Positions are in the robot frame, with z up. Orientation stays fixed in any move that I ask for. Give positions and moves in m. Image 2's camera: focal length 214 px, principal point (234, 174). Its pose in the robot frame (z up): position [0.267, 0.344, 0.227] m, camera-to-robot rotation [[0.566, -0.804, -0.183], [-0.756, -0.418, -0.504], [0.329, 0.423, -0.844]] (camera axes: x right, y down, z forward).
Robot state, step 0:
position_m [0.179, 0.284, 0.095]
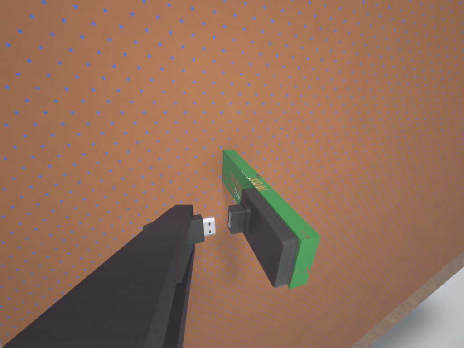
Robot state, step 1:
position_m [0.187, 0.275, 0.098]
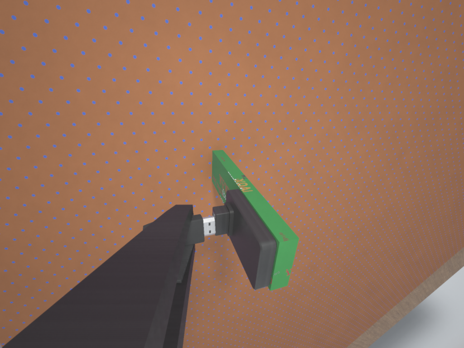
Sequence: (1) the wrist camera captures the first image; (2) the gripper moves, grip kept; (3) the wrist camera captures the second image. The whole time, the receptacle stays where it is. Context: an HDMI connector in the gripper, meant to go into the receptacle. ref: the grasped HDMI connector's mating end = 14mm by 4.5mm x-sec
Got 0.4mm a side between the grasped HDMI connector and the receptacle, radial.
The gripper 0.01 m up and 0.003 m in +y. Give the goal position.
[0.187, 0.278, 0.108]
